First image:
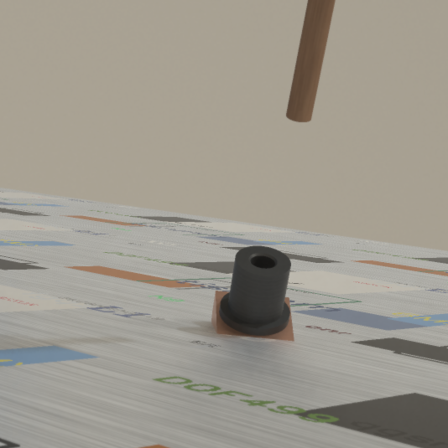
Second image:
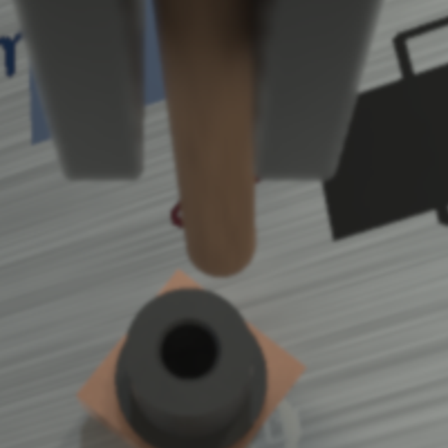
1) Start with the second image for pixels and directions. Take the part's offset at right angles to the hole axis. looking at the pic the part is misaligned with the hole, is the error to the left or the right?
to the right

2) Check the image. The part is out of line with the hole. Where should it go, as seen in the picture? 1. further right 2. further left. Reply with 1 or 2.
2

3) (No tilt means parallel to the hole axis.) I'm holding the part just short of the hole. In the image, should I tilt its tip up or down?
Up

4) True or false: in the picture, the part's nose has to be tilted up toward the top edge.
True
